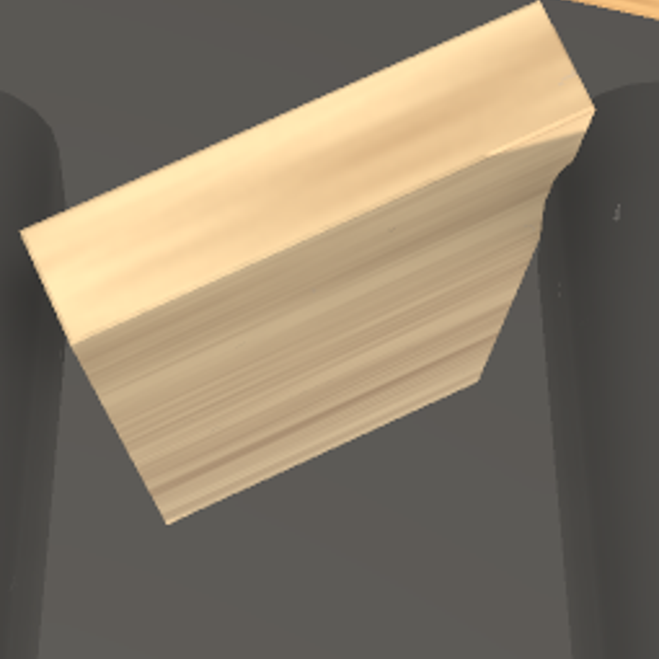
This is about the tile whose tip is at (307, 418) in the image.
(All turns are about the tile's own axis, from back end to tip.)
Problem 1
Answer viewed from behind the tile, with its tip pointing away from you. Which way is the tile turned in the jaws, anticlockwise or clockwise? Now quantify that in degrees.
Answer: Anticlockwise, 25 degrees
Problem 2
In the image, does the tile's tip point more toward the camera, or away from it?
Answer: Away
